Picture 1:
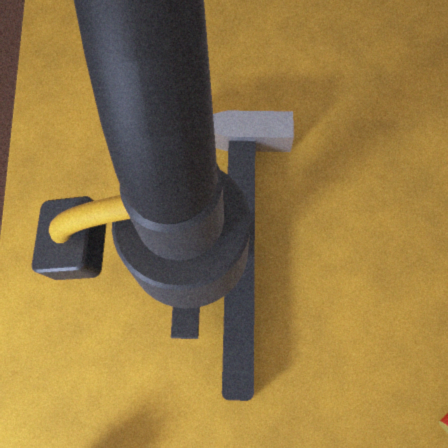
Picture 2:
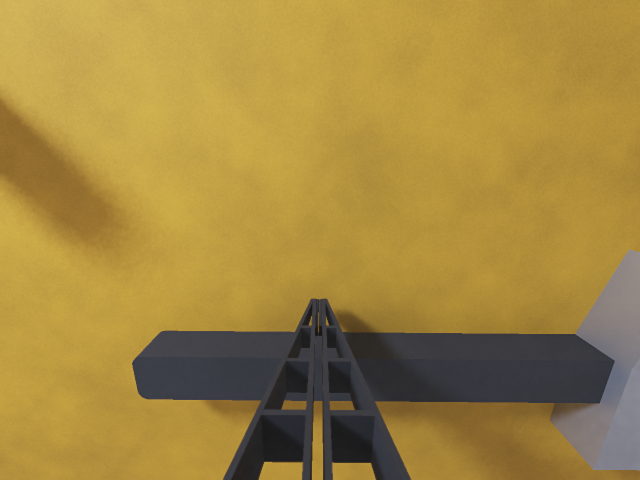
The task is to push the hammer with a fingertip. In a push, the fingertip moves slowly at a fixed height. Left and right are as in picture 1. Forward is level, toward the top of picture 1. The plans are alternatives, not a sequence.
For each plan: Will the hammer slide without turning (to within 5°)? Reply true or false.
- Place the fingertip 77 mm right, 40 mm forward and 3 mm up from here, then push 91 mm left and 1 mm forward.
false
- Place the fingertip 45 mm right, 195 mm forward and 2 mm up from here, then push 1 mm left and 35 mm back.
true
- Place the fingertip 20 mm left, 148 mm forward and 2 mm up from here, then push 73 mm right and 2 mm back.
true
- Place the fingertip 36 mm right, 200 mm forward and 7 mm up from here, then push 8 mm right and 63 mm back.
true
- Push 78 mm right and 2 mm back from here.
false
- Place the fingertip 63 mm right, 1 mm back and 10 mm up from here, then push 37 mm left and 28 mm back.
false
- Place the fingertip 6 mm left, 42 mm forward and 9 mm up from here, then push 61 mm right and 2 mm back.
false
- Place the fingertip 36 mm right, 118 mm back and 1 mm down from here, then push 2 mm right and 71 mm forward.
true
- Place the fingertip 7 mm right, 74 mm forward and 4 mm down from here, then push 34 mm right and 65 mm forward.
false
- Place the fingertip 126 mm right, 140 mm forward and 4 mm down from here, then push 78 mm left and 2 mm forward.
true
